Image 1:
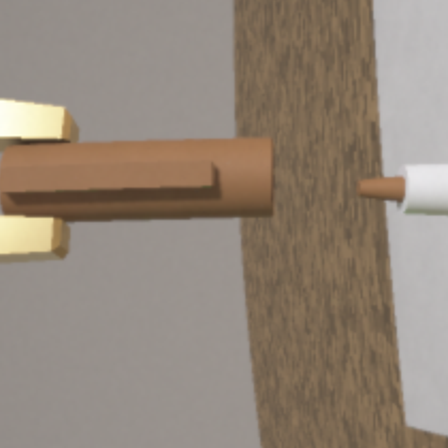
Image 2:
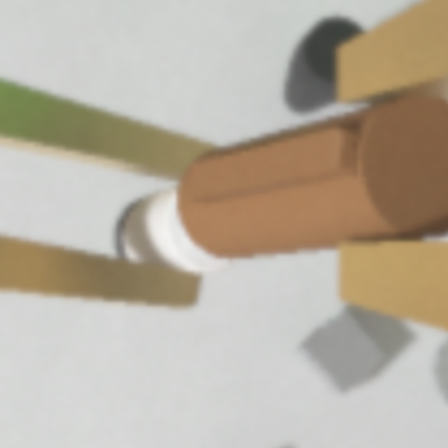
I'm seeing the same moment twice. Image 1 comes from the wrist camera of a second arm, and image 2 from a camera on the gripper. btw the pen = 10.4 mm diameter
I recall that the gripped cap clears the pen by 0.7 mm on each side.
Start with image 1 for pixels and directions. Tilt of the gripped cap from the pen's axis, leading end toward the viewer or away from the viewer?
toward
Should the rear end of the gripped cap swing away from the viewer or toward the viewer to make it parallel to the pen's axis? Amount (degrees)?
toward, 7 deg
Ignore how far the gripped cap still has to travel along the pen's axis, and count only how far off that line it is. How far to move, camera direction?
7.7 mm away from the camera.
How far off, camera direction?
7.7 mm too close to the camera.
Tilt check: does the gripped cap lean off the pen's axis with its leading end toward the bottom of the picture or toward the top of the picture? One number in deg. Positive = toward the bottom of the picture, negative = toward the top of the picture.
-2
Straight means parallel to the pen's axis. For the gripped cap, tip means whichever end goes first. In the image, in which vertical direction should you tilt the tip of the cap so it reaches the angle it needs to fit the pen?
Down
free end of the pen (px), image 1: (358, 188)
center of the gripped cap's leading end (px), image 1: (273, 177)
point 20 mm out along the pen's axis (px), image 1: (253, 186)
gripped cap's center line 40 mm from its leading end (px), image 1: (54, 183)
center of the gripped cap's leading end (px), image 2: (228, 203)
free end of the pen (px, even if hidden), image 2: (251, 214)
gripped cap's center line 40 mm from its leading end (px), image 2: (383, 174)
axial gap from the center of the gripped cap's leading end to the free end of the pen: 17.1 mm
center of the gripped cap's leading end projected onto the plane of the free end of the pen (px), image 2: (194, 212)
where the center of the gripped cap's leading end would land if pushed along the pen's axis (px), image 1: (367, 179)
